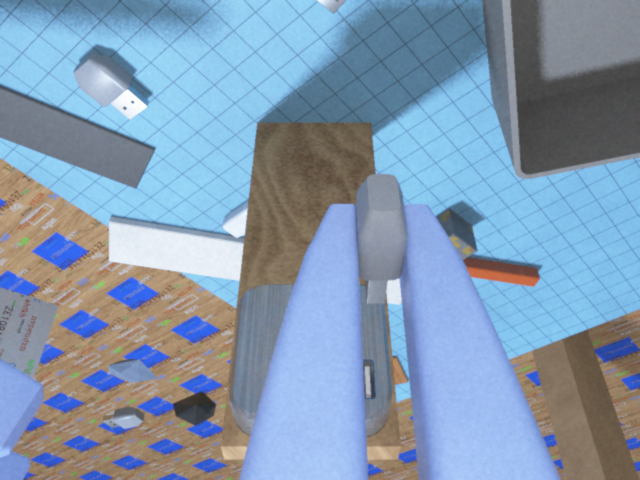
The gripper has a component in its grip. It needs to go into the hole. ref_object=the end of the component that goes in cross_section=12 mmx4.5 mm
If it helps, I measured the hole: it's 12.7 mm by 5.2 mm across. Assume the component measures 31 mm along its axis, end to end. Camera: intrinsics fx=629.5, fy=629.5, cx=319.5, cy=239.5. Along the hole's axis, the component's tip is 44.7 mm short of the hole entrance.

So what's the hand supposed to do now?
It's lined up and straight, so guide it straight in.
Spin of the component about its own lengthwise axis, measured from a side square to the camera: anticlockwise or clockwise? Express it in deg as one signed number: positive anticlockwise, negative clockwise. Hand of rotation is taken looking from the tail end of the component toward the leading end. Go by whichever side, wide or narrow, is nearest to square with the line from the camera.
8
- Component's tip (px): [374, 284]
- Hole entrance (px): [364, 378]
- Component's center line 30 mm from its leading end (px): [383, 195]
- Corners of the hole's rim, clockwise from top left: [355, 360], [372, 360], [374, 398], [357, 398]
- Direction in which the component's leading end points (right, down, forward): [0.00, 0.68, 0.73]
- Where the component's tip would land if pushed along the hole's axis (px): [364, 378]
